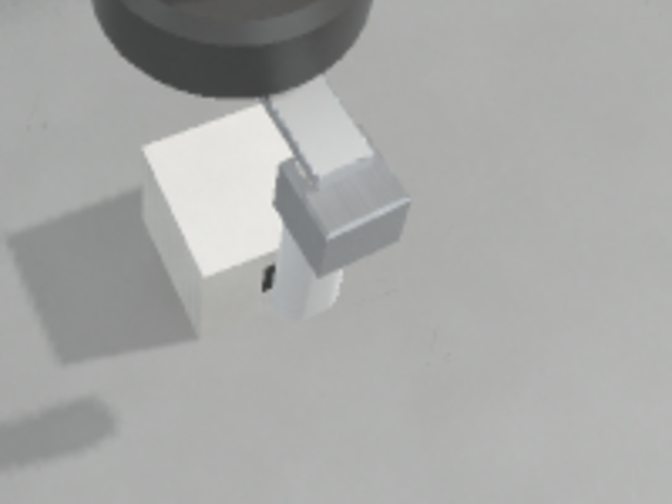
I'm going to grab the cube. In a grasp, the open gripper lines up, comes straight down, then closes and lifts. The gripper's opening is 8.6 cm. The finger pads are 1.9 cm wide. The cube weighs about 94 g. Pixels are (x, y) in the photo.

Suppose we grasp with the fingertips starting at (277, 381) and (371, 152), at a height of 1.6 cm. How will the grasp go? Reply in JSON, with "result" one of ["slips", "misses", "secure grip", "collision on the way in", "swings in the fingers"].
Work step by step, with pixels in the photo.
Way in: clear.
The fingers overlap it by 3.1 cm from their tips.
They meet a corner or a slope.
That's too steep for friction to hold.
Answer: {"result": "slips"}
